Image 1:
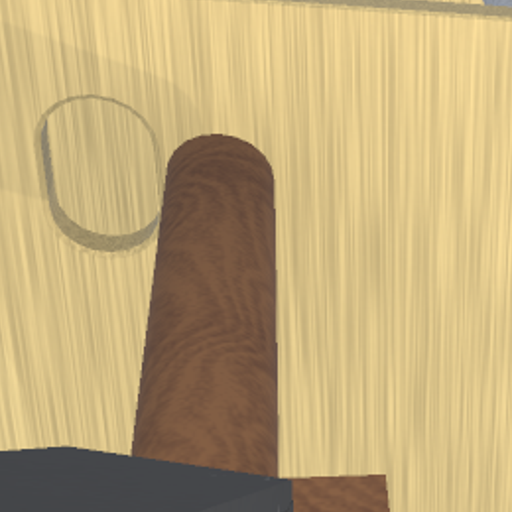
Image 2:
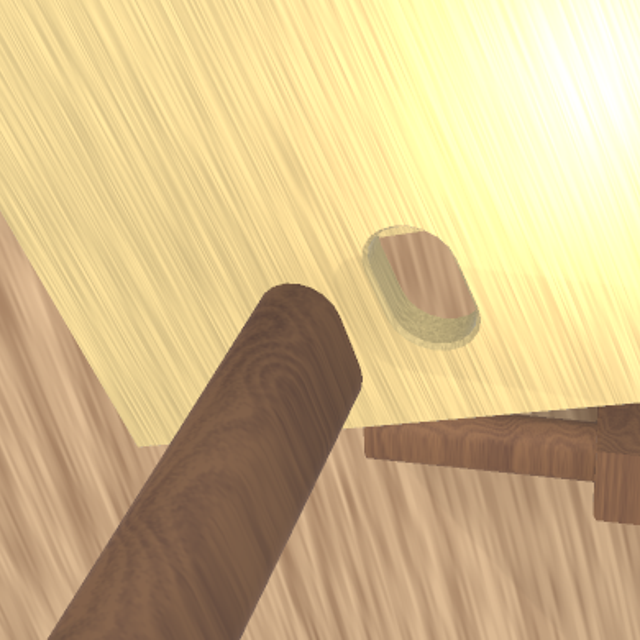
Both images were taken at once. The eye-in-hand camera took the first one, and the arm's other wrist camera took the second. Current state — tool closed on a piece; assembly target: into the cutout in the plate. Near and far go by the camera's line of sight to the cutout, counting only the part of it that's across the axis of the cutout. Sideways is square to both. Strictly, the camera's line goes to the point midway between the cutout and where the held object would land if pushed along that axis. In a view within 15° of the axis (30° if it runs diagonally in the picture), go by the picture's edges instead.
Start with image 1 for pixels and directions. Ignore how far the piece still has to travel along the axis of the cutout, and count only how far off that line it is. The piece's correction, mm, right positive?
-12 mm
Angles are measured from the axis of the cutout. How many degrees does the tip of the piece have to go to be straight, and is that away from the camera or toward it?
5°, away from the camera
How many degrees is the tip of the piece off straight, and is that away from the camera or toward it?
5°, toward the camera
